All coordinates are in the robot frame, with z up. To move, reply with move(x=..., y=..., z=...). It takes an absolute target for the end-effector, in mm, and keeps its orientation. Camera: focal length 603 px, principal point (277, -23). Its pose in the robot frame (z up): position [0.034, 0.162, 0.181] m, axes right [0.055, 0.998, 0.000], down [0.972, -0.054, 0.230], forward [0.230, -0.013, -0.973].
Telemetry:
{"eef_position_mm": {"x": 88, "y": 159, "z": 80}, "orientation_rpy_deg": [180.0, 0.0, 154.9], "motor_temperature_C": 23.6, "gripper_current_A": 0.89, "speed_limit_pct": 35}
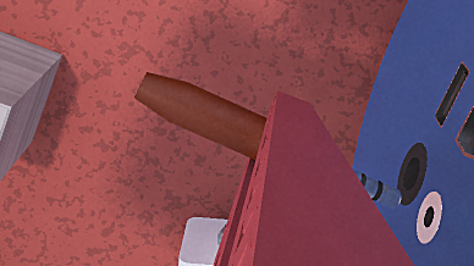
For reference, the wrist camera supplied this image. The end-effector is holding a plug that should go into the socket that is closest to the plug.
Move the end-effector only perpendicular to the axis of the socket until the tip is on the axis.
move(x=88, y=159, z=82)
